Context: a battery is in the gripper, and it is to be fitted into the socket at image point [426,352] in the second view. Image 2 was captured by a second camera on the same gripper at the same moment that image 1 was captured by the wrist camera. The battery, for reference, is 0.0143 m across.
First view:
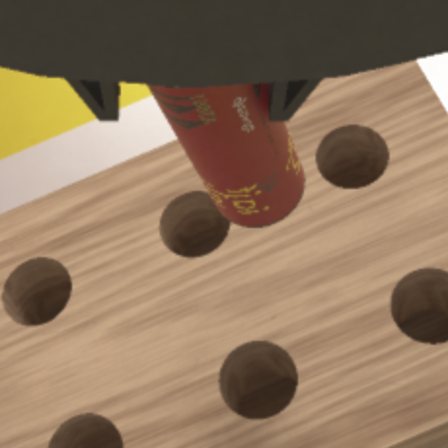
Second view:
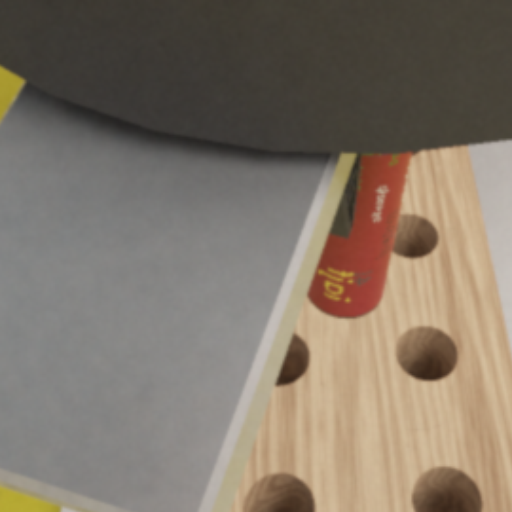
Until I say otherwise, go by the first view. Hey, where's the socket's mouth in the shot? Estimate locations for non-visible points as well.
(194, 223)
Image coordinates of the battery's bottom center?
(259, 186)
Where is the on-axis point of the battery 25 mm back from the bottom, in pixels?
(217, 100)
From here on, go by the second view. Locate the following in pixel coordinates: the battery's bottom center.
(344, 287)
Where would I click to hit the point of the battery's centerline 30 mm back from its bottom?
(361, 168)
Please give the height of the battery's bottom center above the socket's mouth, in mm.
47.2 mm
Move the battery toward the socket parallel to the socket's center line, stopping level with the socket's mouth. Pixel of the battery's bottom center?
(333, 406)
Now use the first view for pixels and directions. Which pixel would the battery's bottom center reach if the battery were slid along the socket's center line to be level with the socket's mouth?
(295, 295)
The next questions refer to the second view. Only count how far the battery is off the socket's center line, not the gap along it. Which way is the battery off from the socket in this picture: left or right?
left
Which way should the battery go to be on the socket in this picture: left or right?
right
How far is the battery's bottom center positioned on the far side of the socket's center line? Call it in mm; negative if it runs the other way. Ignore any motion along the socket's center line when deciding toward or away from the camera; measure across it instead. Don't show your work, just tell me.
-17.9
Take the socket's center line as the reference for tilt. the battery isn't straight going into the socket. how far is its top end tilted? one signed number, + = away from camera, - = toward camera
+4°
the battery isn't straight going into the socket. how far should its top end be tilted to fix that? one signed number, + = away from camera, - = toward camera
-4°
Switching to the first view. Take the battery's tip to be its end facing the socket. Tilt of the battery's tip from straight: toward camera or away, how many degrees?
Toward, 2°
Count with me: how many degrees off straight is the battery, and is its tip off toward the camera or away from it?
2 degrees, toward the camera.
